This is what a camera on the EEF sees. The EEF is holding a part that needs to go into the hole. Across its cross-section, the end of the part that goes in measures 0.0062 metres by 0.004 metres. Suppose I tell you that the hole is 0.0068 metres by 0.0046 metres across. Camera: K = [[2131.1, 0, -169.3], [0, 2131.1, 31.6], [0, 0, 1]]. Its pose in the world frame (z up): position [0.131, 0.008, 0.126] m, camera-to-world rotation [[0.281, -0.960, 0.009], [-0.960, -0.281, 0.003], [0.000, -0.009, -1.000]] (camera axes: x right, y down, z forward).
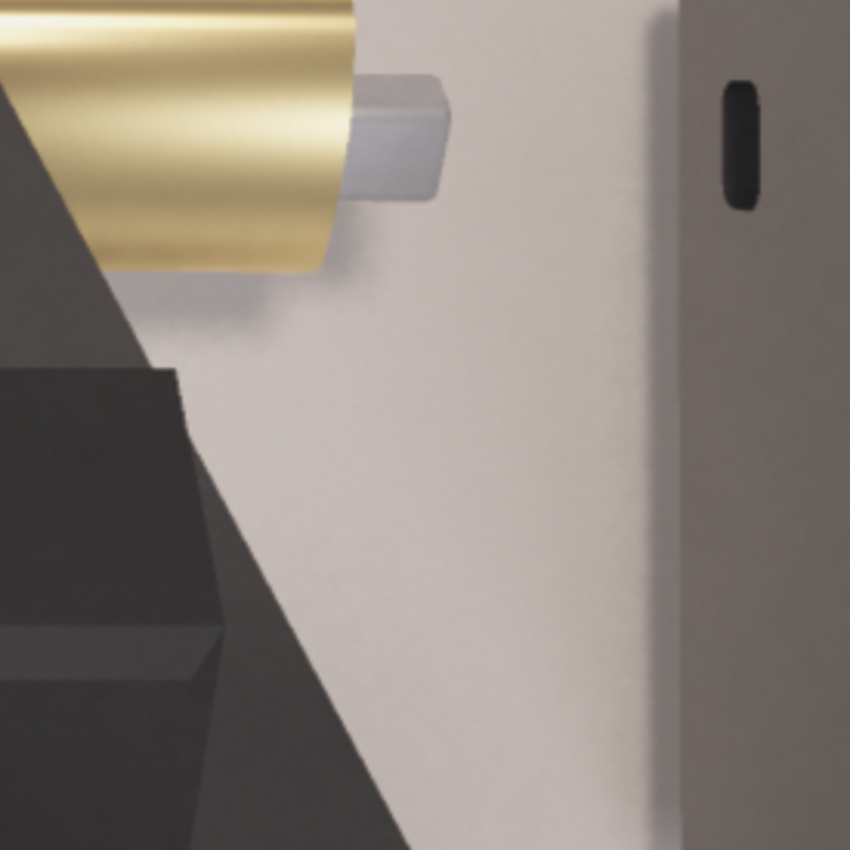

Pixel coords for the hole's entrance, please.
(740, 145)
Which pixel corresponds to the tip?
(435, 138)
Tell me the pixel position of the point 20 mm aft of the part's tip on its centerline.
(43, 135)
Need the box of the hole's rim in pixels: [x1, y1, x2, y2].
[722, 79, 760, 211]
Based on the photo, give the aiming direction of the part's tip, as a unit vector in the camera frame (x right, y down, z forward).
[1.00, 0.01, -0.01]
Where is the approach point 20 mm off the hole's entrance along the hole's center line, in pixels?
(358, 145)
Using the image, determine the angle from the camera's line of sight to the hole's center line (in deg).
67 deg
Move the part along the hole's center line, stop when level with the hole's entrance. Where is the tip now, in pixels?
(762, 138)
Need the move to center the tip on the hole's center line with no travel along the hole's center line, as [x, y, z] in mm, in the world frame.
[-0.5, -0.1, -2.6]
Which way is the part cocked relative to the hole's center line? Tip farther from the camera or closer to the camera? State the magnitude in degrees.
Closer, 1 deg
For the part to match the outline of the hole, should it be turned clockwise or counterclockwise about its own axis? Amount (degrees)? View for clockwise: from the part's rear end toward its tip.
Counterclockwise, 34 deg
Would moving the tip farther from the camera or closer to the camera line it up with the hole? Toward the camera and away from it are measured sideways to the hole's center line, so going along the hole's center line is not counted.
Farther
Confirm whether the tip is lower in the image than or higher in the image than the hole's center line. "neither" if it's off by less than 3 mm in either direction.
neither
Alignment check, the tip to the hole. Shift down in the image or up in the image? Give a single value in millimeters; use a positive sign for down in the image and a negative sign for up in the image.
0.4
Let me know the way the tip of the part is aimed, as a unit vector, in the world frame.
[0.28, -0.96, 0.01]
